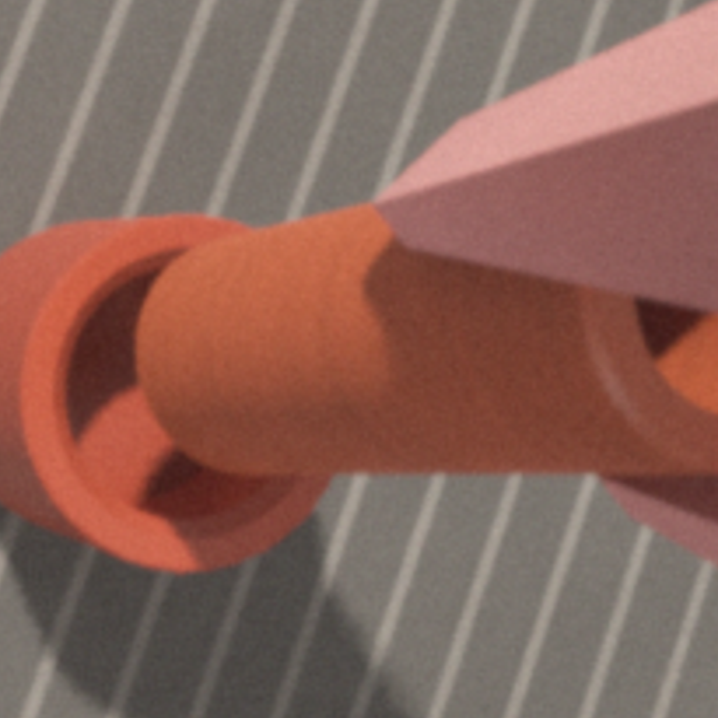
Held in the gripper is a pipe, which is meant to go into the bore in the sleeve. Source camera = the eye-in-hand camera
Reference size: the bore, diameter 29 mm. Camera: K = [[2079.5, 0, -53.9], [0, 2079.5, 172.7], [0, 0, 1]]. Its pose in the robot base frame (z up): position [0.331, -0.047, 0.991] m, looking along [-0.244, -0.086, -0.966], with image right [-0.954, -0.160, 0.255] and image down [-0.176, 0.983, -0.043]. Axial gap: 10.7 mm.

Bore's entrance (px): (192, 393)
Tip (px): (244, 354)
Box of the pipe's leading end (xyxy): [135, 237, 348, 473]
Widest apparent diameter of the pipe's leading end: 237 px
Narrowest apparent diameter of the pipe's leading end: 210 px
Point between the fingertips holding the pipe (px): (535, 318)
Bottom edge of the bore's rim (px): (176, 521)
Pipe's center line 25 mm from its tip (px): (362, 340)
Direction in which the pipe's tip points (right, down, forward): [-0.32, 0.14, 0.94]
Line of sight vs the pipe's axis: 27.3 deg
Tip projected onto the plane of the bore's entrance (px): (206, 350)
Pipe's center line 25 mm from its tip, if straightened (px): (345, 365)
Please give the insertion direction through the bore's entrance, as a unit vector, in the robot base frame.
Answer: [0.00, 0.00, -1.00]
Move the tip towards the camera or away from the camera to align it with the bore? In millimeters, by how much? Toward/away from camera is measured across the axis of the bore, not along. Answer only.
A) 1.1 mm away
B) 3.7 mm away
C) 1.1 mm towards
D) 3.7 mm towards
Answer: C
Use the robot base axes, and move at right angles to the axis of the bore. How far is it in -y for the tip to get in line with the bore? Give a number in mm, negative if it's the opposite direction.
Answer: -5.0
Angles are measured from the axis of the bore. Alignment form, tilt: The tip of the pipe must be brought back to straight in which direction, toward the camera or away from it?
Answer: The tip must be brought back 3.5° away from the camera.
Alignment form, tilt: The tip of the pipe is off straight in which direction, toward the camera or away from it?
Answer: The tip is off straight by 3.5° toward the camera.
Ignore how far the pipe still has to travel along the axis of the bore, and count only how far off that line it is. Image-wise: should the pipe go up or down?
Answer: Down
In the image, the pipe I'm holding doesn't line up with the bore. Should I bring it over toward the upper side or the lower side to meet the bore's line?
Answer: lower
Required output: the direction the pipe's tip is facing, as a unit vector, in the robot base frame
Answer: [0.06, 0.10, -0.99]
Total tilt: 6.9 deg
